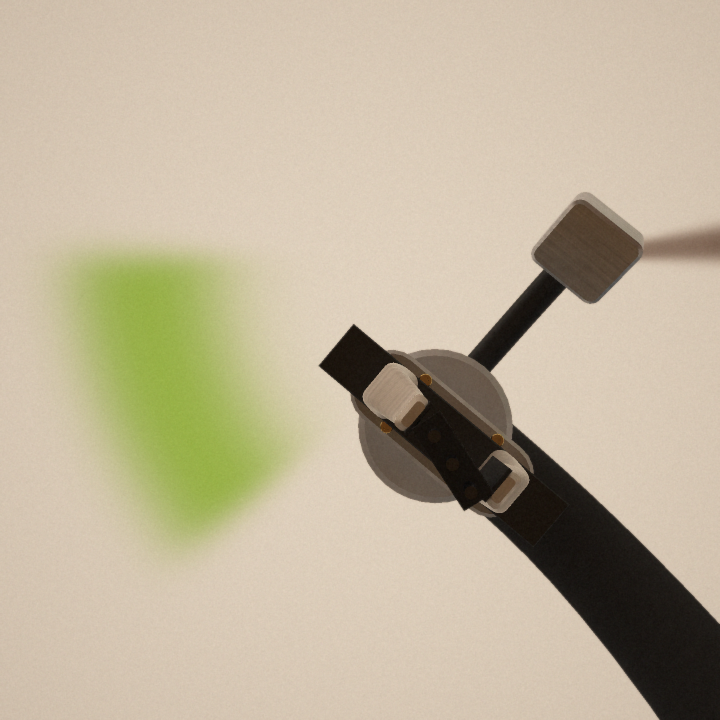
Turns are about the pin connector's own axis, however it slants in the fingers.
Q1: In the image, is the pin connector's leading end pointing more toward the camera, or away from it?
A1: toward
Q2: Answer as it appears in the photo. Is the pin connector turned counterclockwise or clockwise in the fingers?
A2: clockwise
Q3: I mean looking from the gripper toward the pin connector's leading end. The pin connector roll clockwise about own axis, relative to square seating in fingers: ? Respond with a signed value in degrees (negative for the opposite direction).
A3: -17
